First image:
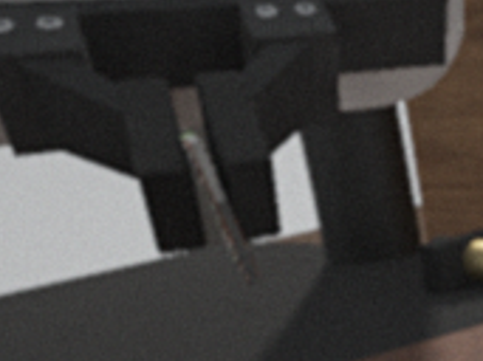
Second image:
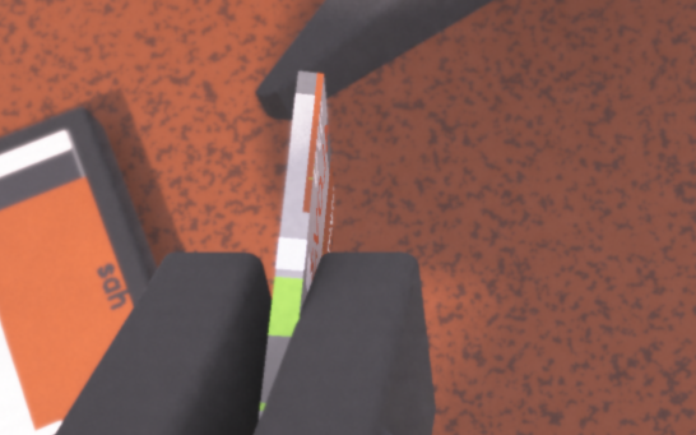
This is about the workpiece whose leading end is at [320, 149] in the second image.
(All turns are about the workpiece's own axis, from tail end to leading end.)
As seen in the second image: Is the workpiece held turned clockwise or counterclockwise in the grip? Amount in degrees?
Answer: 11 degrees clockwise

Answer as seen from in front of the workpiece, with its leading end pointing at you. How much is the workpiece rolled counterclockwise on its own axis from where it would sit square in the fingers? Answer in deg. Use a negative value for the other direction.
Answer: +11

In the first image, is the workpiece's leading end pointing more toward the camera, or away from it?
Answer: toward

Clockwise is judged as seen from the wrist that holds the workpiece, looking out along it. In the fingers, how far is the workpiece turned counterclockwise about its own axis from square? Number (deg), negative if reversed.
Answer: -11

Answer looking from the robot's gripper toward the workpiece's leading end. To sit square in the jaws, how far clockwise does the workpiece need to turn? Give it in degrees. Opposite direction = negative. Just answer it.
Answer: -11
